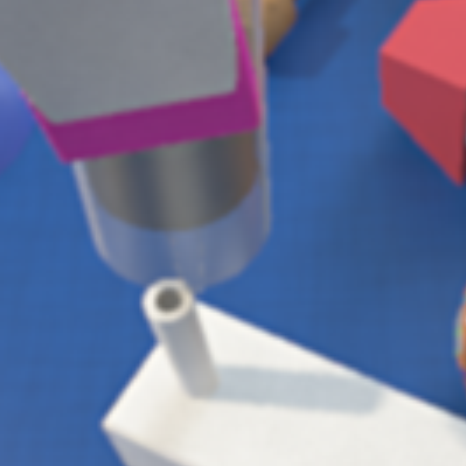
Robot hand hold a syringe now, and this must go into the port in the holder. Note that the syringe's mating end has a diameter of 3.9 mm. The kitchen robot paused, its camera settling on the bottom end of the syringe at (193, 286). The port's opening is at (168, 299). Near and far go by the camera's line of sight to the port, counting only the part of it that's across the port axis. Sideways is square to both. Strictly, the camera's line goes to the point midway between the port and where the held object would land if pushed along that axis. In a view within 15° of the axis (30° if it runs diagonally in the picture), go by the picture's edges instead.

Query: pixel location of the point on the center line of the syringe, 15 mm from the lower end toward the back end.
(182, 219)
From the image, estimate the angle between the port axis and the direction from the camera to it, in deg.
35
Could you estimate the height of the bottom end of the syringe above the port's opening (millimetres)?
0.3
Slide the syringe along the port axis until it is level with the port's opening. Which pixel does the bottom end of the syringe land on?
(193, 287)
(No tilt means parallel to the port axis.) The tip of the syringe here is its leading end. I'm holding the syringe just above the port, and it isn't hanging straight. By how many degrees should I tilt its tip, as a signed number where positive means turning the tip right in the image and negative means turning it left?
5°
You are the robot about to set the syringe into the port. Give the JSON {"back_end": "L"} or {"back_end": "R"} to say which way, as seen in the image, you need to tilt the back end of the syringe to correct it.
{"back_end": "L"}
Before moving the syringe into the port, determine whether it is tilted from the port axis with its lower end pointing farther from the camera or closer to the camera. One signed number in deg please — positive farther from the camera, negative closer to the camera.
0
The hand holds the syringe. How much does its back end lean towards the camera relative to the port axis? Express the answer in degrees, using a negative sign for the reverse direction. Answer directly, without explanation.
0
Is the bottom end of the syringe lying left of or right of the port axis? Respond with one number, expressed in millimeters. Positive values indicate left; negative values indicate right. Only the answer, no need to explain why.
-4.0
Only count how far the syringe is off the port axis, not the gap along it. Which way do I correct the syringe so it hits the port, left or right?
left
